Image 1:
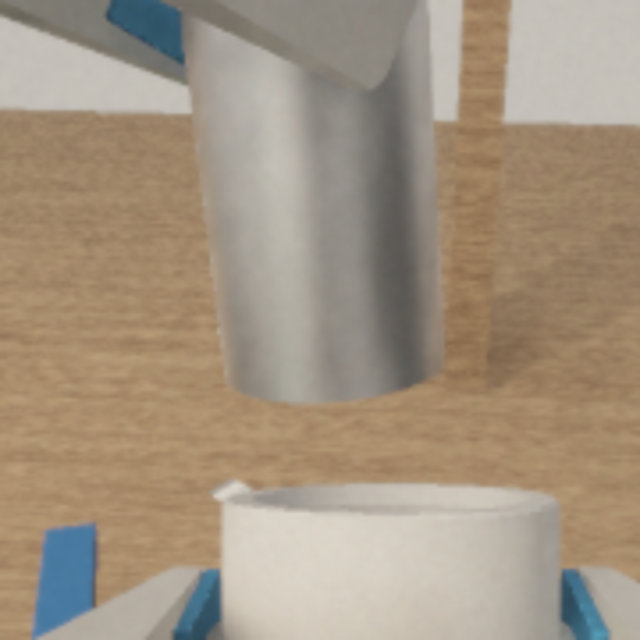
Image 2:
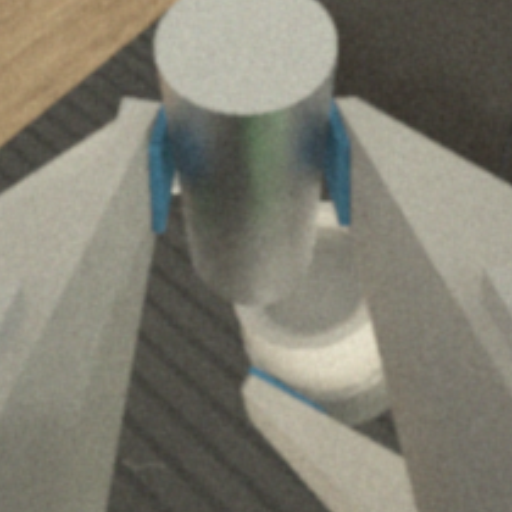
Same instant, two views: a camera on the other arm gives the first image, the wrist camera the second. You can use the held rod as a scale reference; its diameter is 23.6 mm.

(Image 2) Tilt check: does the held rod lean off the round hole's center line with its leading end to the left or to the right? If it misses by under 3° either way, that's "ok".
Left
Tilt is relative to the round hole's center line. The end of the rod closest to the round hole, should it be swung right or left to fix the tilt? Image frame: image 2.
It should be swung right.
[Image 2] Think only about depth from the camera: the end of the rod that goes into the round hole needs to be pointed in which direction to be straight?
Toward the camera
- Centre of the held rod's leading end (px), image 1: [335, 366]
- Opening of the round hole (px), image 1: [391, 496]
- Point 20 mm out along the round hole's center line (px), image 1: [391, 299]
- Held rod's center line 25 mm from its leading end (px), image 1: [315, 125]
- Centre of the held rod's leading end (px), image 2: [251, 240]
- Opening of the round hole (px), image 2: [309, 268]
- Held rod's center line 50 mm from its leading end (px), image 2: [246, 75]
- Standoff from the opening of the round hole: 13 mm
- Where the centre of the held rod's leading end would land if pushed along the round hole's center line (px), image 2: [270, 284]
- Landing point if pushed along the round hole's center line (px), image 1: [335, 491]
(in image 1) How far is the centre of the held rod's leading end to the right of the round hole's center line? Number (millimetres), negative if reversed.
-6
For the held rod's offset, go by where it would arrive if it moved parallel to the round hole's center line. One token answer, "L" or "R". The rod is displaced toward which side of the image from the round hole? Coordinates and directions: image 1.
L
